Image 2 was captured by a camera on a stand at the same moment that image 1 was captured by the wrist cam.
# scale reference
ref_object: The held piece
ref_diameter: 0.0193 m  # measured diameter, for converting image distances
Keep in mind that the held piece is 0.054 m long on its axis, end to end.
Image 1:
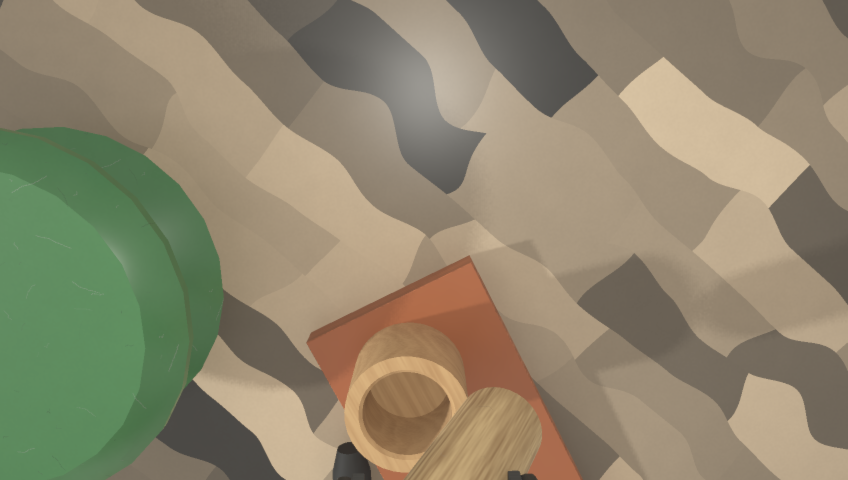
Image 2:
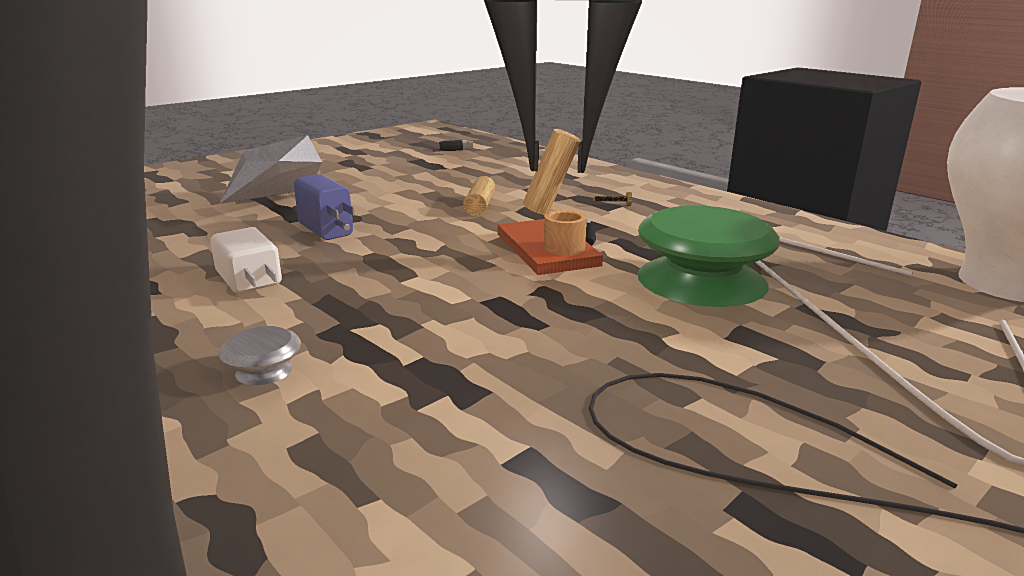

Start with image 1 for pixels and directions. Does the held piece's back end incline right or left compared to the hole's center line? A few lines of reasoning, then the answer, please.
Tip at (499, 427)
20 mm back along its center line: (471, 472)
If it were straight, that would be at (509, 475)
The difference has a component of 37.6 px left
At about 5.08 px/mm, that's 37.6 / 5.08 = 7.4 mm
Its back end leans asin(7.4 / 20) = 22° that way, so its tip points right
Answer: Left

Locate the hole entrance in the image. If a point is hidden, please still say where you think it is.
(407, 415)

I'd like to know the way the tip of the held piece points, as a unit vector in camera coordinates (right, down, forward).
[0.38, -0.21, 0.90]

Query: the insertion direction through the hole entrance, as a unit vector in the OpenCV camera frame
[0.01, -0.21, 0.98]

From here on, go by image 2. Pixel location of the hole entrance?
(565, 216)

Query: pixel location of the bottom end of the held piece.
(535, 207)

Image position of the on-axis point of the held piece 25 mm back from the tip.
(549, 175)

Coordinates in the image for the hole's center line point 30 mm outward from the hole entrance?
(567, 173)

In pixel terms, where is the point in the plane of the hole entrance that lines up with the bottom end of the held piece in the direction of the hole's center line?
(535, 214)

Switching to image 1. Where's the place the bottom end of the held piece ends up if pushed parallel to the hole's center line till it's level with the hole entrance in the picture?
(497, 417)

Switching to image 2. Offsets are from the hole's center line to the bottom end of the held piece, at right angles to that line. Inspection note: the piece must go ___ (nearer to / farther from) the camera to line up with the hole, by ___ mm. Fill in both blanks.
Nearer to, 1.8 mm
